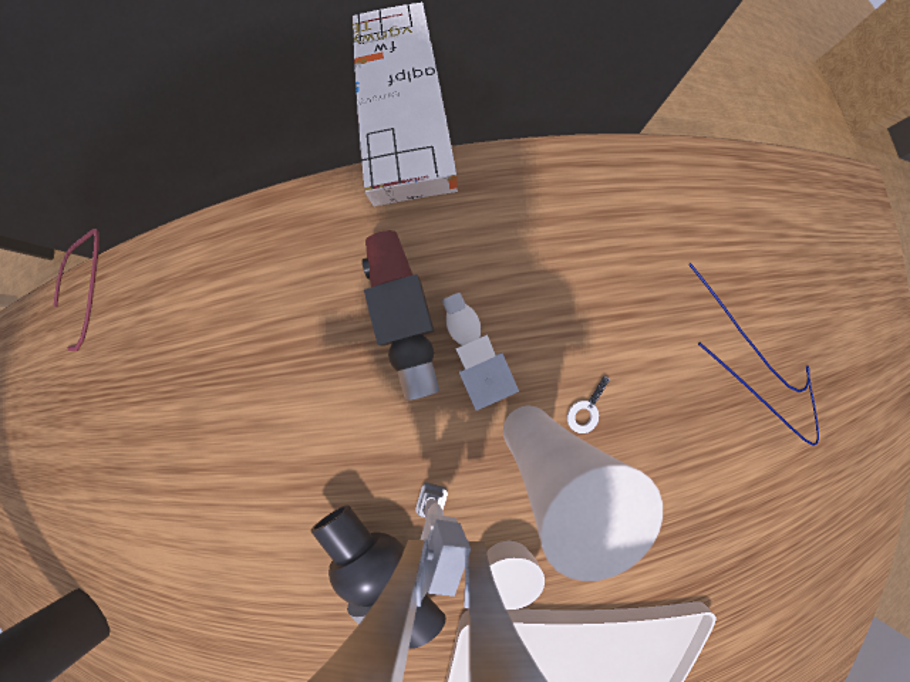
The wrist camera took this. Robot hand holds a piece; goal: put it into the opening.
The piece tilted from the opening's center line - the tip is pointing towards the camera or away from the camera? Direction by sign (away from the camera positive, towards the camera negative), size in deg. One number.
-1

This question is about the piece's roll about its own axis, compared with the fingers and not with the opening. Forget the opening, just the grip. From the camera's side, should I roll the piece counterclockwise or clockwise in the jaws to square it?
counterclockwise

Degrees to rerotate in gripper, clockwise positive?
-15°

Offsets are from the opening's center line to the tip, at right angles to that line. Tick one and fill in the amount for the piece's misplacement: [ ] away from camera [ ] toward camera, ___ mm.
Toward camera, 3 mm

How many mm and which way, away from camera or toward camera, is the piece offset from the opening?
3 mm toward the camera.

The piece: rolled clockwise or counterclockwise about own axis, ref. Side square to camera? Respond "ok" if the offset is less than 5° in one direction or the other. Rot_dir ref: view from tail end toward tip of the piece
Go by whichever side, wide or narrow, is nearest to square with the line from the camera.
clockwise

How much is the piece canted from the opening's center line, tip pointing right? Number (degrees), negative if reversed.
-12

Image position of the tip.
[430, 507]

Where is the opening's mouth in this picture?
[430, 506]

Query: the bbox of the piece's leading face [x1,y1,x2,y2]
[424, 498, 437, 515]

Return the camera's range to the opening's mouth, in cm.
21.6 cm

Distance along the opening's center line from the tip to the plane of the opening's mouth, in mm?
7 mm

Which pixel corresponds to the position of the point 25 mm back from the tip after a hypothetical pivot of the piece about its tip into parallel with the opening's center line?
[426, 527]

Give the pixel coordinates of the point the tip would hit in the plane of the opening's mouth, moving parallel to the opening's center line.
[431, 502]
